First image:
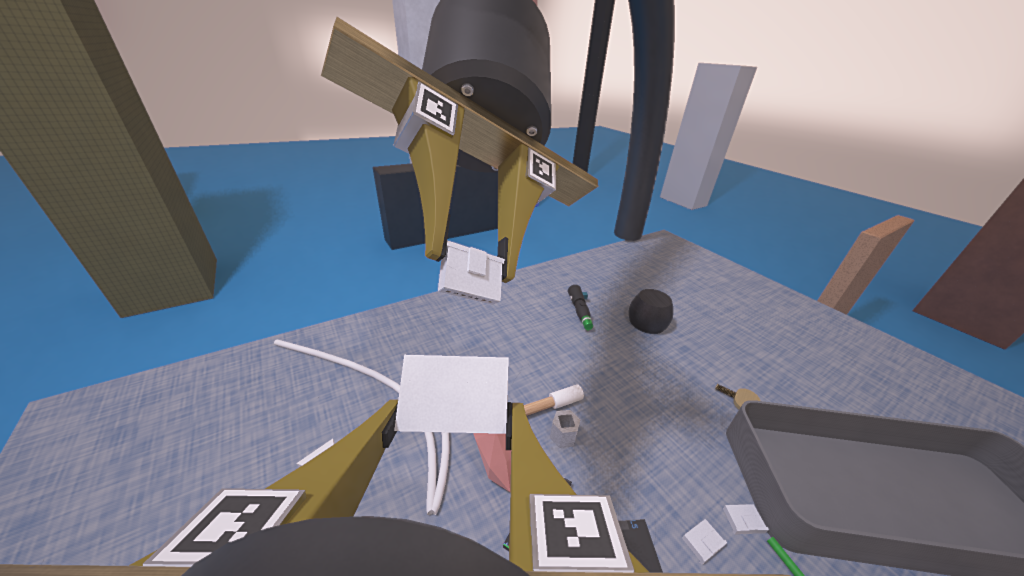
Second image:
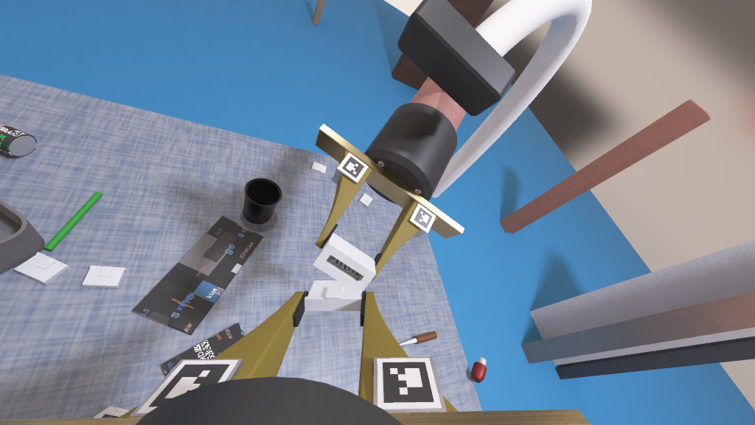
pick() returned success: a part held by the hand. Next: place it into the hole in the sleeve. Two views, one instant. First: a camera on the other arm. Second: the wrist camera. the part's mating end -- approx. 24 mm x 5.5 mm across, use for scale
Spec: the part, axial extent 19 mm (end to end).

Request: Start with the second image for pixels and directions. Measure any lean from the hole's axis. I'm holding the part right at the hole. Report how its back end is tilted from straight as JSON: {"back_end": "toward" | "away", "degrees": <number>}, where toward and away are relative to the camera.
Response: {"back_end": "away", "degrees": 2}

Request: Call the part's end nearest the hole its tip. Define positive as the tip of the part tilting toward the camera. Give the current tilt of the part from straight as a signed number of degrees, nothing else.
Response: 2

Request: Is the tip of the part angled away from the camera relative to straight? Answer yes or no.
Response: no

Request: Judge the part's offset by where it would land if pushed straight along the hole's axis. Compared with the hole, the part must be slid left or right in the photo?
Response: Right

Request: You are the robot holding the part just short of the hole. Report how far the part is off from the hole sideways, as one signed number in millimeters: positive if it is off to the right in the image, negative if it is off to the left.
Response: -2 mm

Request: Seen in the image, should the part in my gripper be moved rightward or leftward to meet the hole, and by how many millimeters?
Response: Rightward, 2 mm

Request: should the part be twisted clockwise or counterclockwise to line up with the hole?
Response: clockwise

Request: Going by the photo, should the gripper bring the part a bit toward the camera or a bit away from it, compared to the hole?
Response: A bit away from the camera, 1 mm.

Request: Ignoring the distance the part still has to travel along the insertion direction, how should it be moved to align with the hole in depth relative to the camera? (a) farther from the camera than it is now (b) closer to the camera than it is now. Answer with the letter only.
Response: a

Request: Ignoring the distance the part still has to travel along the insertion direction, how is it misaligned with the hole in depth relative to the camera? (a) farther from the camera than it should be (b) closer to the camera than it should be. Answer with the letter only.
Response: b
